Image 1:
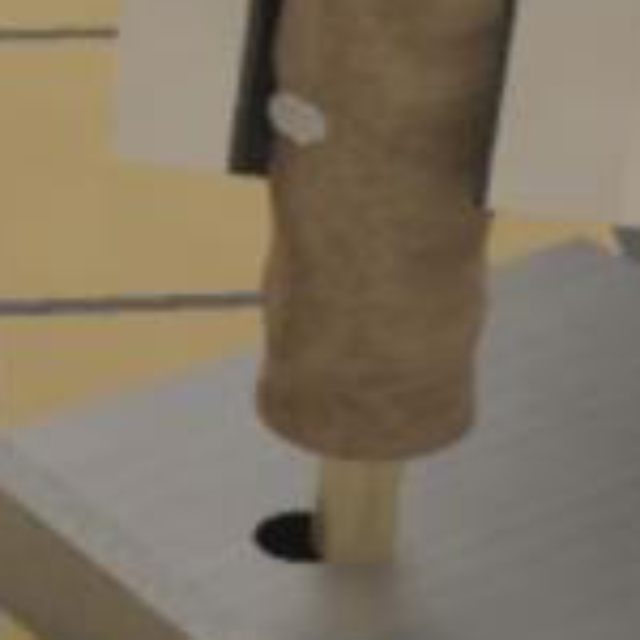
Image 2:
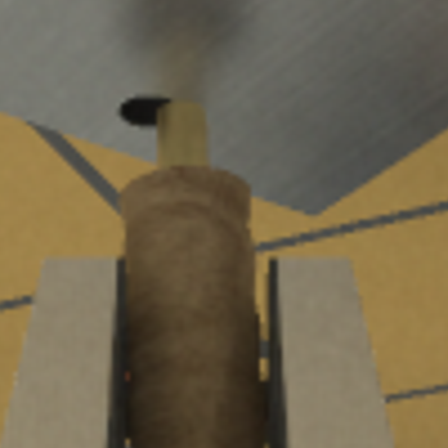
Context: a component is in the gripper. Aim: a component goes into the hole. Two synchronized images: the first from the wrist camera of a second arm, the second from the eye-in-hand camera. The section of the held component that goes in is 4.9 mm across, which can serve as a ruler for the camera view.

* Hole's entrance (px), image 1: (302, 536)
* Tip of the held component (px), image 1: (353, 544)
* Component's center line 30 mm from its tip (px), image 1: (394, 47)
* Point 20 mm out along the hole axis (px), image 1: (314, 217)
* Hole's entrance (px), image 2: (148, 111)
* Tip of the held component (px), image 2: (180, 113)
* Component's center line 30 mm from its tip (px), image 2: (197, 416)
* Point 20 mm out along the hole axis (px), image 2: (149, 305)
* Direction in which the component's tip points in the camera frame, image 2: [-0.05, -0.79, 0.61]
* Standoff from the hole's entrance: 0.2 mm
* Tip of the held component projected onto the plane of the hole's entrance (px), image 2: (180, 111)
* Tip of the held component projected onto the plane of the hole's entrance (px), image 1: (353, 547)
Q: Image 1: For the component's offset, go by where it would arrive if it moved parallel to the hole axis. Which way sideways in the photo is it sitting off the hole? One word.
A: right
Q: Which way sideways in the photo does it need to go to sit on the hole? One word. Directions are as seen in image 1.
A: left
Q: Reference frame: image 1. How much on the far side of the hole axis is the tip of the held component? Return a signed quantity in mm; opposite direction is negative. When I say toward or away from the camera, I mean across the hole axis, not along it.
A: -1.0
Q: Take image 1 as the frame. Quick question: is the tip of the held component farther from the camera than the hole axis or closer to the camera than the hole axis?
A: Closer
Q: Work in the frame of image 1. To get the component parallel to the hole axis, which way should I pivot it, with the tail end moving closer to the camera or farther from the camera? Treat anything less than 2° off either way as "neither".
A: neither
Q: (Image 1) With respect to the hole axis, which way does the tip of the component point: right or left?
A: Left
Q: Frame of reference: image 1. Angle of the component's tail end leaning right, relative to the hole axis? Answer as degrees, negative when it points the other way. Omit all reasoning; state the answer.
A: 2
